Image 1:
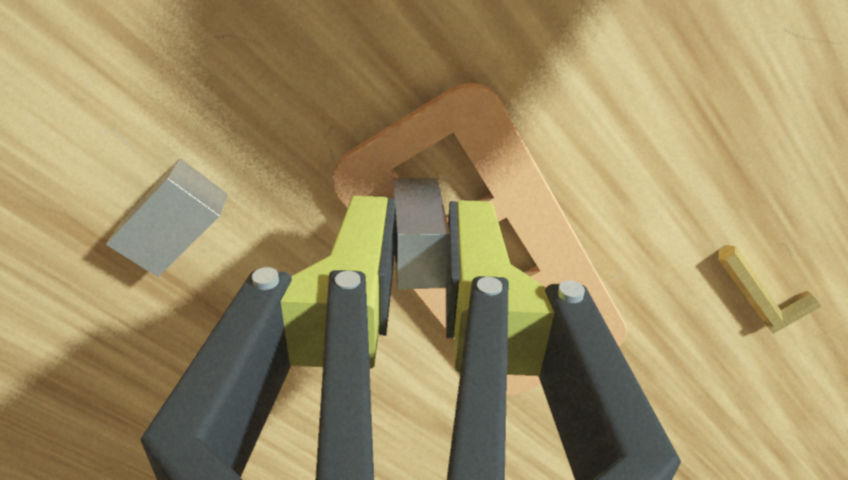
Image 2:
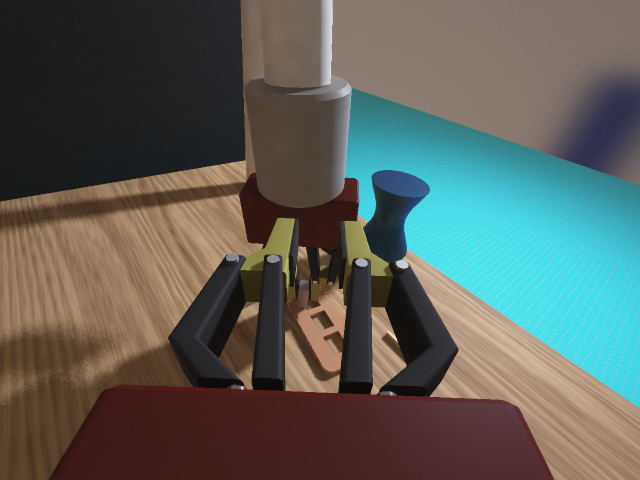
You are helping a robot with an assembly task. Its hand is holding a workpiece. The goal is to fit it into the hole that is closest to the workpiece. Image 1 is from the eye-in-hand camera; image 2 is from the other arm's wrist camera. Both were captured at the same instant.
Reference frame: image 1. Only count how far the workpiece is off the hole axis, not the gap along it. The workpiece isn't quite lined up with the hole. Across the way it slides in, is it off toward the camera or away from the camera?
away
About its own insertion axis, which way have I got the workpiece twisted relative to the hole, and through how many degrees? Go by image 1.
Clockwise, through 33 degrees.
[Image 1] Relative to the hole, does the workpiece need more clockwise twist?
No.
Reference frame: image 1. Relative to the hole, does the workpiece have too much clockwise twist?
Yes.
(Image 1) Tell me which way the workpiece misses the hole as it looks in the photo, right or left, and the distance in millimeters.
Left, 8.2 millimeters
